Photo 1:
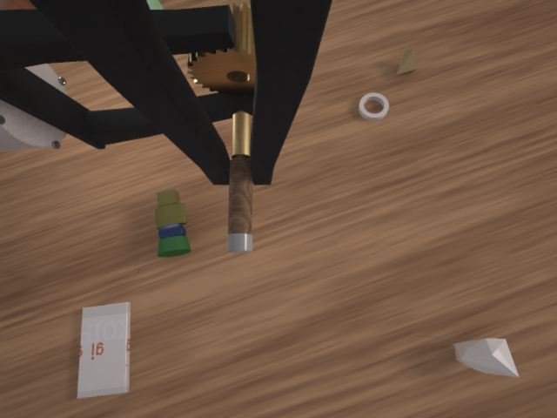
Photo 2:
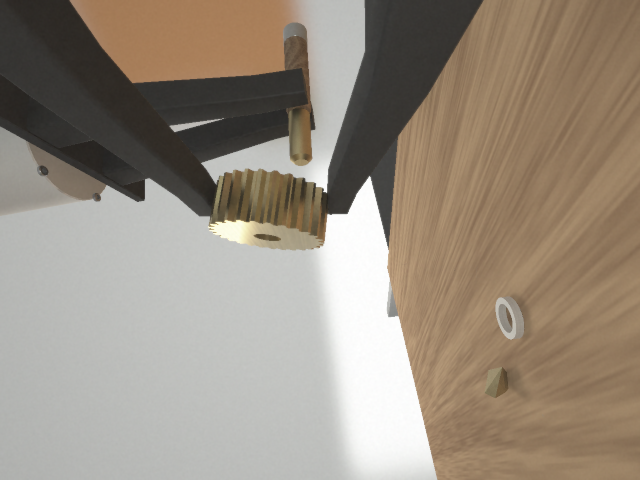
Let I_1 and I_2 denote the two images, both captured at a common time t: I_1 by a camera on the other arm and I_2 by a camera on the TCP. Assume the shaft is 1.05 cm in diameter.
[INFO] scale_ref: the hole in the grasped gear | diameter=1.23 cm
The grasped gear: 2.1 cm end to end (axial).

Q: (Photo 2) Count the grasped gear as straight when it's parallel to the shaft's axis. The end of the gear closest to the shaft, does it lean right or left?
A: It leans right.
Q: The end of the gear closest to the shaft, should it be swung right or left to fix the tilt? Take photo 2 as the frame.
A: It should be swung left.
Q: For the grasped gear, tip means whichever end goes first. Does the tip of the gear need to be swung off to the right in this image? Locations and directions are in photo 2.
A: No.
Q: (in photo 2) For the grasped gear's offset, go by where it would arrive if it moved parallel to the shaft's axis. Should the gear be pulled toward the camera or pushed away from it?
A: pulled
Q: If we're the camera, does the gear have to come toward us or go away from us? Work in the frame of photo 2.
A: toward us
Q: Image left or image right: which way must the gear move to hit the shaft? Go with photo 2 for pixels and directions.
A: Image right
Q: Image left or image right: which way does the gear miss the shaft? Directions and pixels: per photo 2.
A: Image left
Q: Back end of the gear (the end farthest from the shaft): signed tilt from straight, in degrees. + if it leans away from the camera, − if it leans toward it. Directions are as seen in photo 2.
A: 3°
